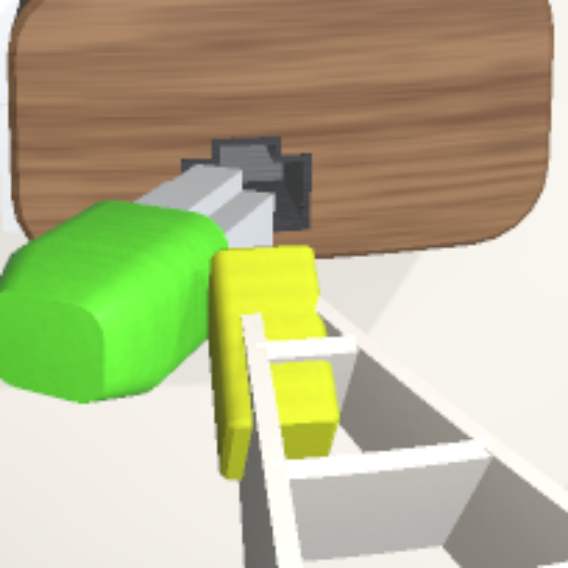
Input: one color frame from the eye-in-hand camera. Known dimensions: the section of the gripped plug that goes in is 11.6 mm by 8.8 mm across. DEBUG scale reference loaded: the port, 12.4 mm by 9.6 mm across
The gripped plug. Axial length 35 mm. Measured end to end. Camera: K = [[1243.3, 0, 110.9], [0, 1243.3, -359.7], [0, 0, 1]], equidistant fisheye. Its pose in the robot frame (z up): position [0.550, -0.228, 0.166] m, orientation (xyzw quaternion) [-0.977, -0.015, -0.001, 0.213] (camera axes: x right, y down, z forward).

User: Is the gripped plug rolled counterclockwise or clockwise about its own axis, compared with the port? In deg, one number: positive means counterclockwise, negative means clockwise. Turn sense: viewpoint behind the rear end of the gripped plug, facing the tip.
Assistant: 0.0
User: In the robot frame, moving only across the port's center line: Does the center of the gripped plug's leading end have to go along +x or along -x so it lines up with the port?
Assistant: +x
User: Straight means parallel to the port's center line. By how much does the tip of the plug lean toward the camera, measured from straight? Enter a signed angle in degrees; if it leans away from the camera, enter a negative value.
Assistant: -10.0°
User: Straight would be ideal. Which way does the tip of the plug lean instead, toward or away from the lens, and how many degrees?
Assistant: Away from the lens, 10.0°
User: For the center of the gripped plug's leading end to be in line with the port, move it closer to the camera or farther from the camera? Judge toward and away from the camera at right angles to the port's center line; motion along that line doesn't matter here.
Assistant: Farther
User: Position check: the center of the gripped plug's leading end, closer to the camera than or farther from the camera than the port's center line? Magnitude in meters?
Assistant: 0.002 m closer
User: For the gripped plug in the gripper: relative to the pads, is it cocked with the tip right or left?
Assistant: Right
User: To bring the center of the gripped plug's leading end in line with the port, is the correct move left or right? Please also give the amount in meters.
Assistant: 0.003 m right
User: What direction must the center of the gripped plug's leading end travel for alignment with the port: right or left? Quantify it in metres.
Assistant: 0.003 m right
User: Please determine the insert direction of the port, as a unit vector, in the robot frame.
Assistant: [-0.02, 0.32, -0.95]
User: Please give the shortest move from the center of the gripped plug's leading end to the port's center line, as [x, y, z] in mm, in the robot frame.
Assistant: [3.9, -1.0, -0.4]
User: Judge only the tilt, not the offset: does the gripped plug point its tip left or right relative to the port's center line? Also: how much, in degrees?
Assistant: 26.7° right
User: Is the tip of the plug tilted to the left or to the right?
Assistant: The tip is tilted to the right.
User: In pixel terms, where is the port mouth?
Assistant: (246, 195)
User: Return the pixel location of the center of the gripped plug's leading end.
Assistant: (220, 216)
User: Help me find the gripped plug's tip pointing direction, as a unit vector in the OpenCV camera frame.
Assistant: [0.46, 0.10, 0.88]
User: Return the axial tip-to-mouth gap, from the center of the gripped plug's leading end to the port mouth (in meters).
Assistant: 0.009
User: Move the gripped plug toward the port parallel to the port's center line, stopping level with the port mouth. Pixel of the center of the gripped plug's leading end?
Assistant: (211, 186)
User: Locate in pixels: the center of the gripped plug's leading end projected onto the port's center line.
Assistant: (257, 225)
